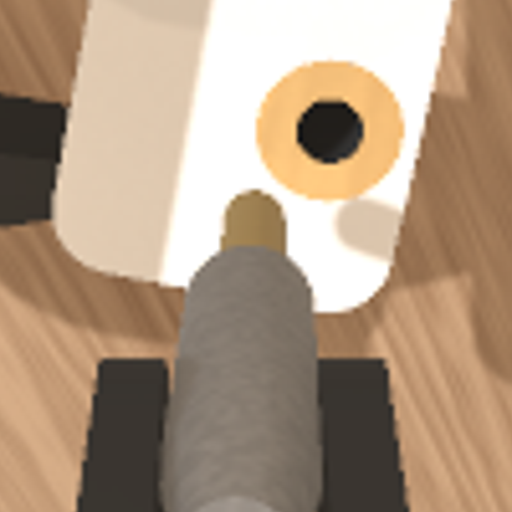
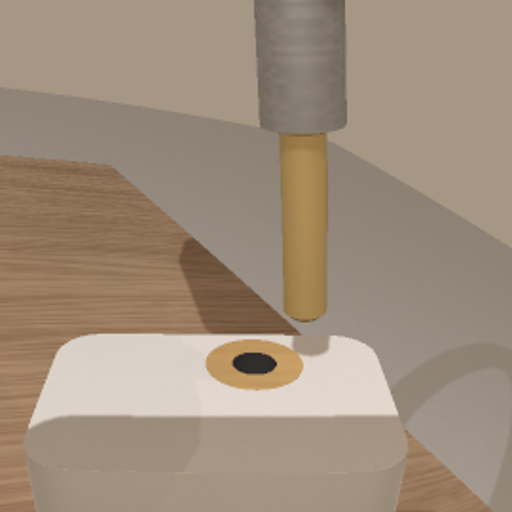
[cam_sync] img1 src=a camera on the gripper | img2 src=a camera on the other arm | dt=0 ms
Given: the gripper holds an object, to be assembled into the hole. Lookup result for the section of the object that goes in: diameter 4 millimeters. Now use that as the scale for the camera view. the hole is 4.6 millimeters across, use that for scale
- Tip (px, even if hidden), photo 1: [254, 217]
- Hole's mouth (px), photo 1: [329, 131]
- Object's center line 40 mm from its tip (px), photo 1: [241, 463]
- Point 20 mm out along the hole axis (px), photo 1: [342, 234]
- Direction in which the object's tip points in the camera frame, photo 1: [0.00, -0.08, 1.00]
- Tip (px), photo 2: [305, 314]
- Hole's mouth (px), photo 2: [254, 363]
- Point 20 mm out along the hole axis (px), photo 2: [260, 174]
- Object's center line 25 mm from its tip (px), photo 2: [300, 40]
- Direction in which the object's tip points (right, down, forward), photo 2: [0.06, 0.86, 0.51]
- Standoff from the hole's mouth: 0.79 cm
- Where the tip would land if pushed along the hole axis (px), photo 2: [299, 386]
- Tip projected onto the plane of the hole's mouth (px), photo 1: [254, 178]

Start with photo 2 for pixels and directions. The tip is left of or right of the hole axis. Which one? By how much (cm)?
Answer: Right, 0.47 cm

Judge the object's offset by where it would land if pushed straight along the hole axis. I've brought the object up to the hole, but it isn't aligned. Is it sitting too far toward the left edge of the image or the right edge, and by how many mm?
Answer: The right edge, 4.7 mm

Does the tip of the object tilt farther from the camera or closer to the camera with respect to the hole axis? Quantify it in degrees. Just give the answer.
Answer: Farther, 2 degrees

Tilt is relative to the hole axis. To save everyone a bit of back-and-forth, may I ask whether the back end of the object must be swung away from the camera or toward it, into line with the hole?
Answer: Away

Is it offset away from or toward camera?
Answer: Toward

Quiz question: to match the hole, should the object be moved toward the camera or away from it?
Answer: Away from it

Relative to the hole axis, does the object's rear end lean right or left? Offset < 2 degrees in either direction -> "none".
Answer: Left

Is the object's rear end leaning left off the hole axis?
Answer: Yes
